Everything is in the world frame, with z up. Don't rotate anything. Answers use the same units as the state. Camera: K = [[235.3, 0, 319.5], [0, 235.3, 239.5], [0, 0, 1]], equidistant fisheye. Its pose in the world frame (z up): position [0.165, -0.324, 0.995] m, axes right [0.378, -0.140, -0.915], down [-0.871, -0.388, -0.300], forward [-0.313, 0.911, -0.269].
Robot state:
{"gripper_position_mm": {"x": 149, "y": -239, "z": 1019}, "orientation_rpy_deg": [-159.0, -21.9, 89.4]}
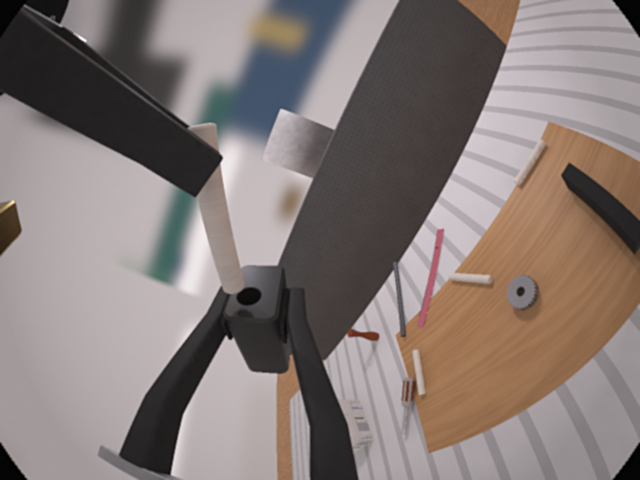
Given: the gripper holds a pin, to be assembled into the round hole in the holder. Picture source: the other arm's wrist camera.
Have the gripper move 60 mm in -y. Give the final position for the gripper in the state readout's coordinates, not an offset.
{"x": 149, "y": -299, "z": 1019}

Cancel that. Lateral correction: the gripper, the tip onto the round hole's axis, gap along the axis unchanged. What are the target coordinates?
{"x": 152, "y": -238, "z": 1014}
